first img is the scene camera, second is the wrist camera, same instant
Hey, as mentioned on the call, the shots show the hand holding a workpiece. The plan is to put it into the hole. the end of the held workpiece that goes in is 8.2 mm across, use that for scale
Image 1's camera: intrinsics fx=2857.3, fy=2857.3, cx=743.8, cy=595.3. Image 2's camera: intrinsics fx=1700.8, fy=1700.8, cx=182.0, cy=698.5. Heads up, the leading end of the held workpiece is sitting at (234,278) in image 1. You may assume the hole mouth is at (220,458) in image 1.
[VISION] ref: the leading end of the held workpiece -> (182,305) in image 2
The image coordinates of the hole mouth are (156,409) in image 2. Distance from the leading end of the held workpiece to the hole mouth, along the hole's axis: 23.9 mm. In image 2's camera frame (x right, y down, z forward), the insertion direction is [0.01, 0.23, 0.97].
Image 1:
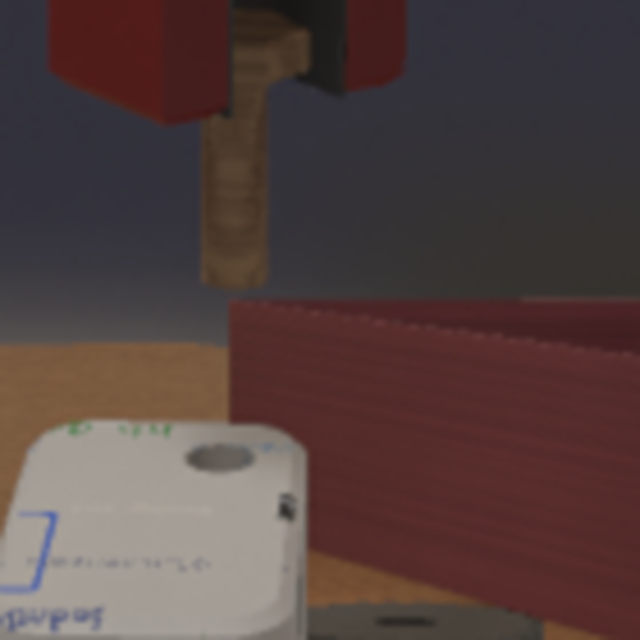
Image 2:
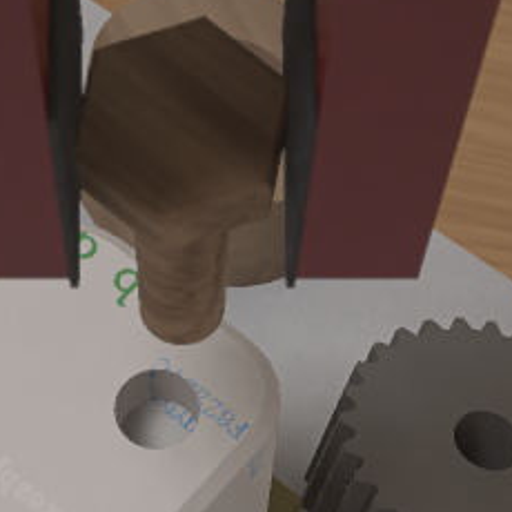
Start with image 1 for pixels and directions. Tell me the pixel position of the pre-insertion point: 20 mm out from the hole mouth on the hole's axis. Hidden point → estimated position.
(218,313)
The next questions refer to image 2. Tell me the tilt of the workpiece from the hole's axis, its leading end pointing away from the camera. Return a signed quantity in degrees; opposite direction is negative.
1
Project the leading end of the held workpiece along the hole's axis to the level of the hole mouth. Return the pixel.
(183,404)
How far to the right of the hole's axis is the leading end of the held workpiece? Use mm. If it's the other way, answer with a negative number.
3
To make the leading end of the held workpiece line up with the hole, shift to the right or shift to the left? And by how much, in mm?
left, 3 mm
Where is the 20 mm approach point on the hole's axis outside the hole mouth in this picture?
(152,327)
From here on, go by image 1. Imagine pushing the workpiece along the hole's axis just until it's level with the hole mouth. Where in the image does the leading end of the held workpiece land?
(235,451)
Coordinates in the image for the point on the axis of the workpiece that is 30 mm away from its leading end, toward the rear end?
(234,46)
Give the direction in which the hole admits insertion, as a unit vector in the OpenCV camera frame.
[-0.07, 0.90, 0.43]
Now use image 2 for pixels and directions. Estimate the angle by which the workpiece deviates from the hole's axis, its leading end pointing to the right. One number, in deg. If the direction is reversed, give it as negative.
0
